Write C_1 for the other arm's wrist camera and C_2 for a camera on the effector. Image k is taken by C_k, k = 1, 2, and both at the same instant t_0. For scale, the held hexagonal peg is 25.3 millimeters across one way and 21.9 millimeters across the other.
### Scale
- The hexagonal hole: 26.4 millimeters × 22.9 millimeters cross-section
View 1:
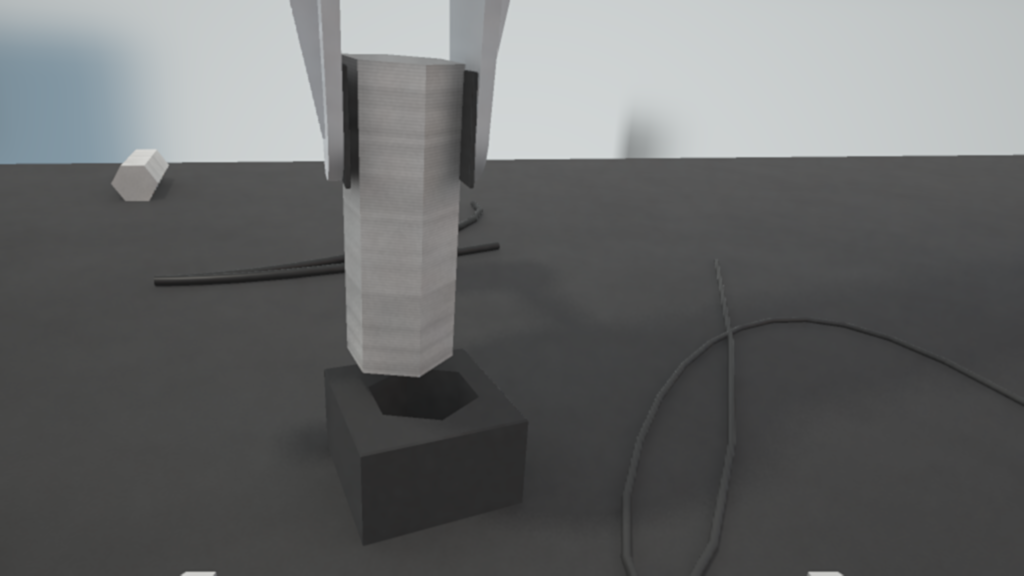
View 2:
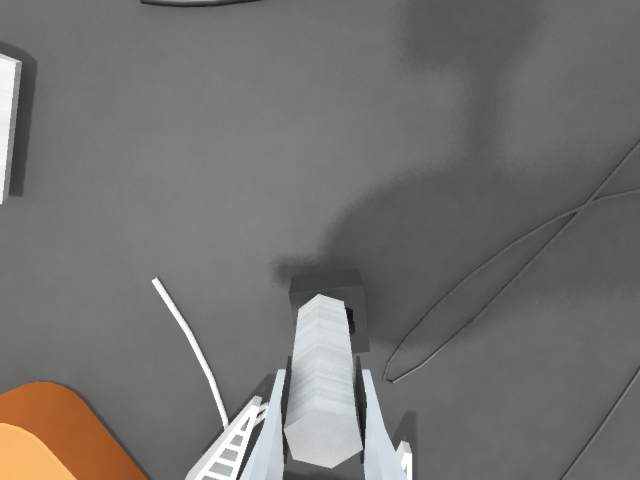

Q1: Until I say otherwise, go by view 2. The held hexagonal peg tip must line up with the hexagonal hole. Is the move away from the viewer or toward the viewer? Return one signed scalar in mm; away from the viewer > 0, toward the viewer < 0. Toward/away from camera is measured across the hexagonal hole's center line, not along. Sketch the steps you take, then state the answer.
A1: View 2: tip at [323, 316], hexagonal hole at [331, 323]
View 1: tip at [399, 351], hexagonal hole at [423, 391]
Let g be the gap along the axis, d the offset away from view 2's camera, and s the offset to the right in view 2
s ≈ -4.0 mm
In view 2 it looks -3.5 mm out along the axis: 0.52 g + 0.86 d + 0.02 s = -3.5
In view 1 it looks 9.7 mm out along the axis: 0.87 g - 0.48 d + 0.1 s = 9.7
Solving: g = 7.1 mm, d = -8.2 mm
Answer: 8.2
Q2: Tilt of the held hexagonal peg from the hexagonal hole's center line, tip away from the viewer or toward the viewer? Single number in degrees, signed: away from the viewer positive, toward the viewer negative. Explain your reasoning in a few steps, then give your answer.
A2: If it were straight, the held hexagonal peg would be seen about 30° from end-on
It's seen about 33° from end-on
Its back end leans 33 - 30 = 3° away from the viewer, so its tip points toward the viewer
Answer: -3
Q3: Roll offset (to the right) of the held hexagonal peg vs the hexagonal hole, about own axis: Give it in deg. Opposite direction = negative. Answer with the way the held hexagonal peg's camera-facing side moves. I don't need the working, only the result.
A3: -3
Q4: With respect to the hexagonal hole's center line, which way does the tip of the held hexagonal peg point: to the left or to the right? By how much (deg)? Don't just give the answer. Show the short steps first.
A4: Tip at [323, 316]
50 mm back along its center line: [323, 396]
If it were straight, that would be at [323, 390]
The difference has a component of 0.0 px to the right
At about 2.9 px/mm, that's 0.0 / 2.9 = 0.0 mm
Its back end leans asin(0.0 / 50) = 0° that way
Answer: 0°
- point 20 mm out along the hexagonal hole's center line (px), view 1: [424, 313]
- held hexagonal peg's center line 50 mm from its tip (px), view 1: [401, 142]
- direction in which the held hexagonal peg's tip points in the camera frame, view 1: [-0.08, 0.92, 0.39]
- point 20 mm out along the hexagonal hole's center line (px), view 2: [332, 347]
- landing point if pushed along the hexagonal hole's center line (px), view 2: [323, 309]
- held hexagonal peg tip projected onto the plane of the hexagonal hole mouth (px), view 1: [400, 377]
